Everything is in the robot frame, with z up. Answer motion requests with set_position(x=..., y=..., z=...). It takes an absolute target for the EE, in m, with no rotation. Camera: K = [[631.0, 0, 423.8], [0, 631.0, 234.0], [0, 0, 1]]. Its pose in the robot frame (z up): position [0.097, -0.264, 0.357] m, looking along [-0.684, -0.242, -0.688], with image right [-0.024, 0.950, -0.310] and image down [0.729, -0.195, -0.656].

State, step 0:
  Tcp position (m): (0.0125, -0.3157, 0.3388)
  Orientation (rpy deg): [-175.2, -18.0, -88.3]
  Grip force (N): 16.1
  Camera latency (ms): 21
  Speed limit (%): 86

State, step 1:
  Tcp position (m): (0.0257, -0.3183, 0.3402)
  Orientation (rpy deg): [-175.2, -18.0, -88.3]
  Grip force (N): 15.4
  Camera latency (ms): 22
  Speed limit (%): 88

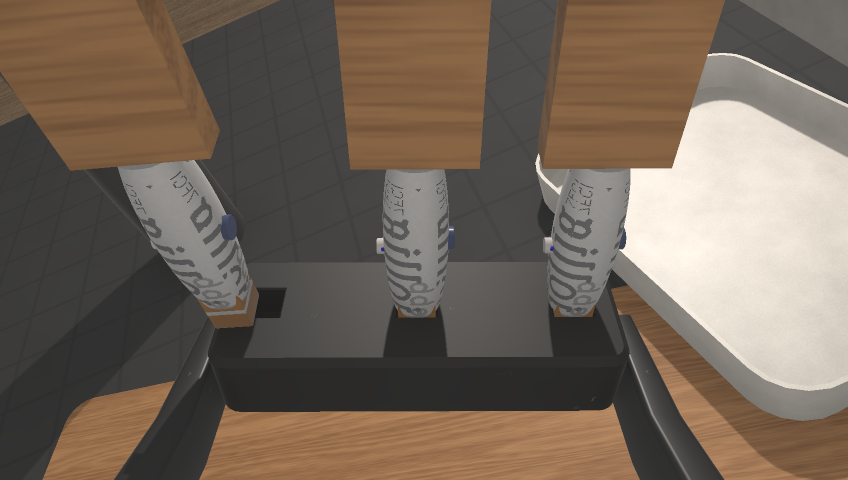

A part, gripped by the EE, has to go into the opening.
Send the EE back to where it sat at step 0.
set_position(x=0.0125, y=-0.3157, z=0.3388)

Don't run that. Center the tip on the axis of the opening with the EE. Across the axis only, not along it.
set_position(x=0.0220, y=-0.3146, z=0.3387)
